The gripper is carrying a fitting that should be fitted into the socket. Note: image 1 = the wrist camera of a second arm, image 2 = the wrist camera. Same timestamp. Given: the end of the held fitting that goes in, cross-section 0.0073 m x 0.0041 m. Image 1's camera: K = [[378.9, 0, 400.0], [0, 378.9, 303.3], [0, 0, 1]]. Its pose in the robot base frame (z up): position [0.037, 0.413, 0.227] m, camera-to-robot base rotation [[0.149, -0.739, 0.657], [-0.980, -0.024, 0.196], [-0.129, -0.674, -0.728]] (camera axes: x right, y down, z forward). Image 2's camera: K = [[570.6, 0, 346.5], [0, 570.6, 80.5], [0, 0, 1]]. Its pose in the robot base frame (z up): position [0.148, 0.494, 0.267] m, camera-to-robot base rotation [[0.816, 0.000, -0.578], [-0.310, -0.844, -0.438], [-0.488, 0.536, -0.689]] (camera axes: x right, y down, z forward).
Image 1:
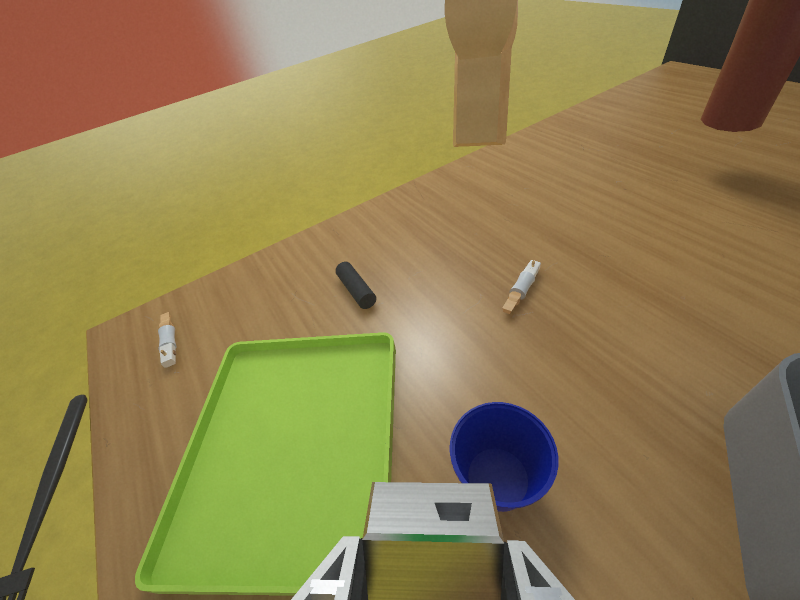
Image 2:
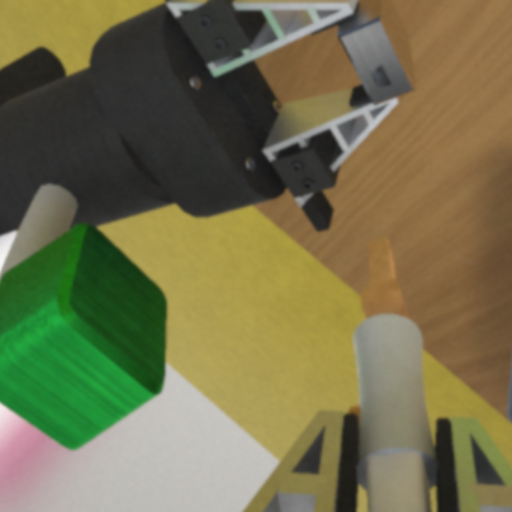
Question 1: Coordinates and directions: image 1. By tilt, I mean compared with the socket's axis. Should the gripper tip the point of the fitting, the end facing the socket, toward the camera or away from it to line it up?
Away from it
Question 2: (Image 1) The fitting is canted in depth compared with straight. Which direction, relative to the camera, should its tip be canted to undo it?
Away from the camera
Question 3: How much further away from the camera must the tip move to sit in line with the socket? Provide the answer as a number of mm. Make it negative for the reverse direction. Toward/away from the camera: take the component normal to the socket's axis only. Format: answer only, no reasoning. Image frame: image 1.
1.7
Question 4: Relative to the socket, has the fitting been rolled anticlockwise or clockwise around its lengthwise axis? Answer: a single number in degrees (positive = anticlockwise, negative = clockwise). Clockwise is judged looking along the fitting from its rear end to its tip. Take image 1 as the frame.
-13
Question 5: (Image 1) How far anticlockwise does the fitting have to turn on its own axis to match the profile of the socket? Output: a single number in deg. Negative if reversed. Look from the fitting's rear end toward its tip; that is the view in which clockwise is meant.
13
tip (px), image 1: (477, 144)
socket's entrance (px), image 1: (453, 511)
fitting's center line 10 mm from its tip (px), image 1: (480, 60)
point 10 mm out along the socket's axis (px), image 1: (453, 471)
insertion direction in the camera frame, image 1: [0.04, 0.94, 0.33]
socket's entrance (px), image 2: (380, 77)
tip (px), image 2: (380, 250)
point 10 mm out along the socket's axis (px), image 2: (380, 93)
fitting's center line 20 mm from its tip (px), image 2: (387, 337)
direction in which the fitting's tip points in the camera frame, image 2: [0.00, -0.48, 0.88]
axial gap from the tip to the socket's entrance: 67.3 mm
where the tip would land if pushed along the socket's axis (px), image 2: (378, 87)
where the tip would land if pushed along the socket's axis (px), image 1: (469, 520)
